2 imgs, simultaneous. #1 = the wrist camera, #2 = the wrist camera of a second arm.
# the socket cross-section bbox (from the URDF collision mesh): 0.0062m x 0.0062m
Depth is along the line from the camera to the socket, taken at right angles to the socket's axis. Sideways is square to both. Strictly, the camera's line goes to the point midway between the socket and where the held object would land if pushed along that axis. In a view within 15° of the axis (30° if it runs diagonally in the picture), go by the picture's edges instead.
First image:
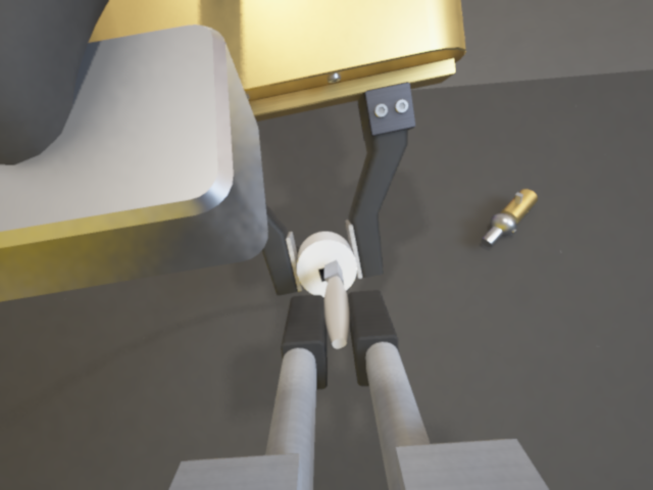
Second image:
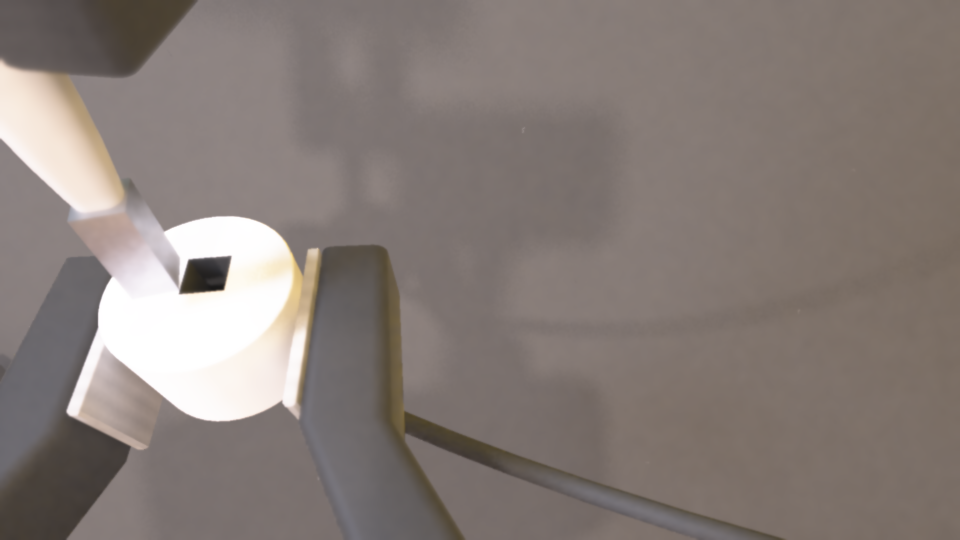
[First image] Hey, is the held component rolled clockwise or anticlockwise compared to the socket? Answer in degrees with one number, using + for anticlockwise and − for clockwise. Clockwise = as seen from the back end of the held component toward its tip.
11
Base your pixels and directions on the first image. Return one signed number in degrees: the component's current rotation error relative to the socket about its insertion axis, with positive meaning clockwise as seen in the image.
-11
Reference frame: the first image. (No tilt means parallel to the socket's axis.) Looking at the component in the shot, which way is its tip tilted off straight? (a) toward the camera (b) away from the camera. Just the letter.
a
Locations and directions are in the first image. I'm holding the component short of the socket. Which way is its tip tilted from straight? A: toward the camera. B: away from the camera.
A
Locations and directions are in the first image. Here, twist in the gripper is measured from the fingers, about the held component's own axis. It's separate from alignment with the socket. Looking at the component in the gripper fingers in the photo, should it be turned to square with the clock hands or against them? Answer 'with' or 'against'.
with
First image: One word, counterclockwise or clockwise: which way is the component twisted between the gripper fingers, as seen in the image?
counterclockwise
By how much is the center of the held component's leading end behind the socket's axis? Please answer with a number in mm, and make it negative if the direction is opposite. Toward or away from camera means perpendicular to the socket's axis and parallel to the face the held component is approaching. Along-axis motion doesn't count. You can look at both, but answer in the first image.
-3.8
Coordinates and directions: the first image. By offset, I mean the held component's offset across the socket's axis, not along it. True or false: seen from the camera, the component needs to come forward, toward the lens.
False
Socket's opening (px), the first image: (326, 273)
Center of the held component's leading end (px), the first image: (333, 267)
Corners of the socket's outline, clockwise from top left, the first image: (317, 269), (332, 265), (335, 278), (321, 282)
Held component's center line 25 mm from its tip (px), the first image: (335, 294)
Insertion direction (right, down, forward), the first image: [-0.05, -0.26, 0.96]
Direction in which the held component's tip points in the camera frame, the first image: [-0.01, -0.30, 0.95]
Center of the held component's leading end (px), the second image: (157, 279)
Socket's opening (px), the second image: (205, 274)
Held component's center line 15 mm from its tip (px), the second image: (94, 192)
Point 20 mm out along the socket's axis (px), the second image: (125, 164)
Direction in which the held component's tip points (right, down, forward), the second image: [-0.03, 0.62, 0.79]
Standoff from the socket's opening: 4.2 mm
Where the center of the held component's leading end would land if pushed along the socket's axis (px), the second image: (173, 297)
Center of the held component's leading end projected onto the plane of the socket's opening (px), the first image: (332, 264)
